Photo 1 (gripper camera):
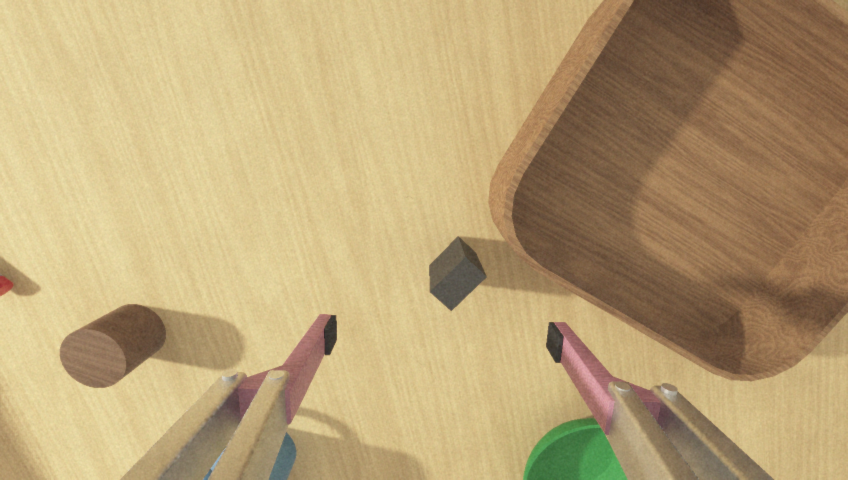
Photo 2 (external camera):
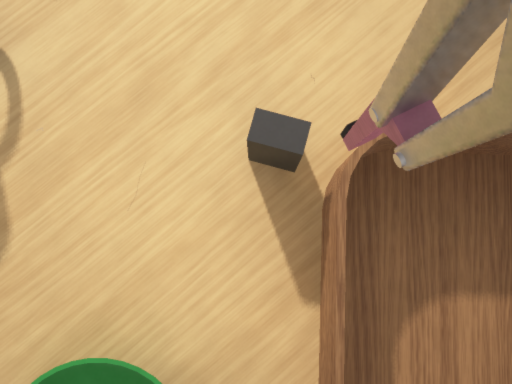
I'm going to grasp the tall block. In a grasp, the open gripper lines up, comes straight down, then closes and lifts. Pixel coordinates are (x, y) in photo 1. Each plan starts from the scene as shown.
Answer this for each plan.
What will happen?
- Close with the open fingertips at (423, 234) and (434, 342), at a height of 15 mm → A finger catches its edge, and pushes it aside.
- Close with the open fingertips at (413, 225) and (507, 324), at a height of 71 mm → The fingers miss it, and close on air.
